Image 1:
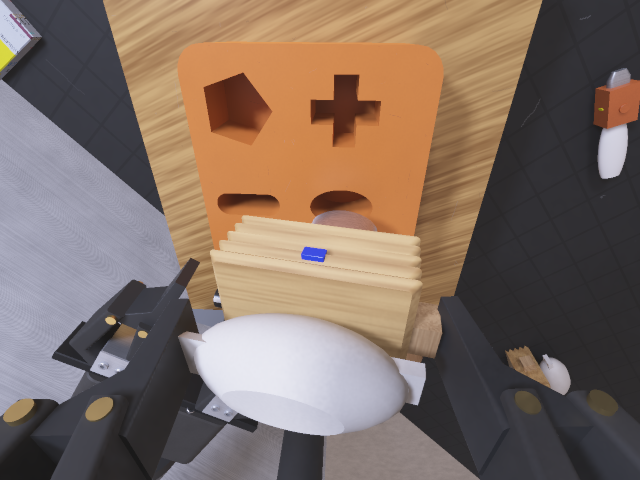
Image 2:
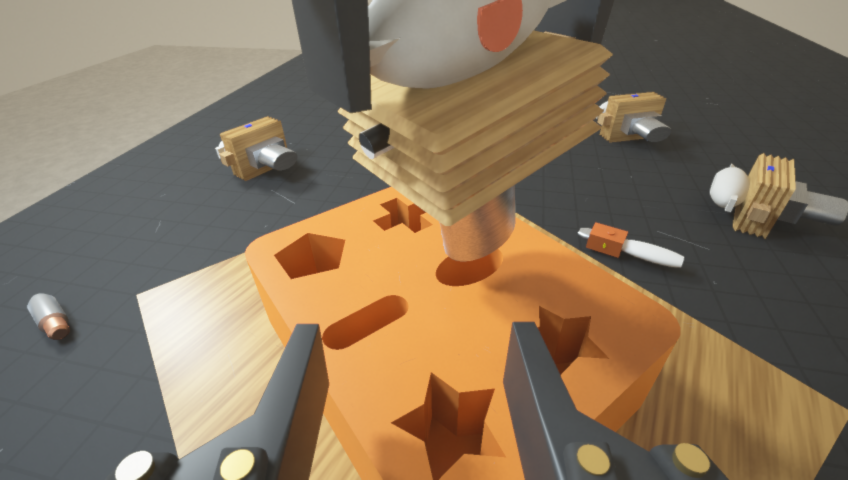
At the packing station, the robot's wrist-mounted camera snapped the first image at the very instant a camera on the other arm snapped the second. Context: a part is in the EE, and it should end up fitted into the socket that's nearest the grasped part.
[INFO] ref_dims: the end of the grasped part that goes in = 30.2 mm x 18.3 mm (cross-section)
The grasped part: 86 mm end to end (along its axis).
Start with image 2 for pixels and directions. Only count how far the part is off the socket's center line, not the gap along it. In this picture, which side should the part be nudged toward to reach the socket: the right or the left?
It should be nudged toward the left.
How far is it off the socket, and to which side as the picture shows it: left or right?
3.2 mm to the right
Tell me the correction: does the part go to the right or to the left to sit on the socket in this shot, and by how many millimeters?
To the left, 3.2 millimeters
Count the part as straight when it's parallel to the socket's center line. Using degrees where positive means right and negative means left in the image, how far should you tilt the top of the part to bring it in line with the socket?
7°
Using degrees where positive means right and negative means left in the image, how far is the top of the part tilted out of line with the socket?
-7°
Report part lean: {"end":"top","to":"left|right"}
{"end":"top","to":"left"}
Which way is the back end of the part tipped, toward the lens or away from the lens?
Toward the lens
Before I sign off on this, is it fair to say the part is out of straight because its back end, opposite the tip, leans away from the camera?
No
